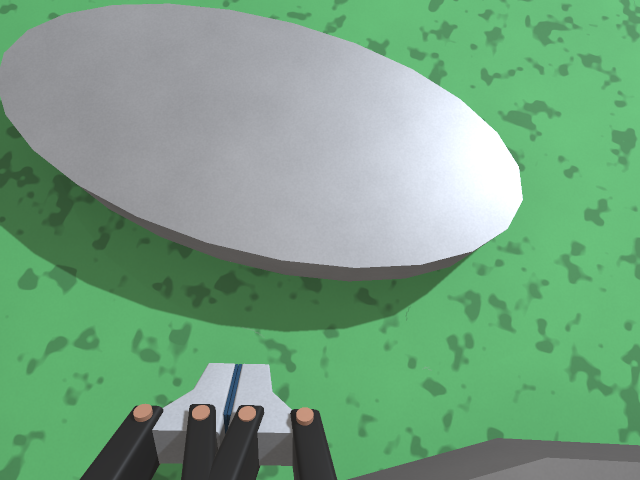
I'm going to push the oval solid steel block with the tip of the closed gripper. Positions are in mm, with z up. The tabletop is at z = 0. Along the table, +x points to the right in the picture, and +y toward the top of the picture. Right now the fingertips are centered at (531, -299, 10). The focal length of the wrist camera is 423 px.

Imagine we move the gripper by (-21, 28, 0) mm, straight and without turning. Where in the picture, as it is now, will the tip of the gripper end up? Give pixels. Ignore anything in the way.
(181, 291)

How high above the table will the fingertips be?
10 mm

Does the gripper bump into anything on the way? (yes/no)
no
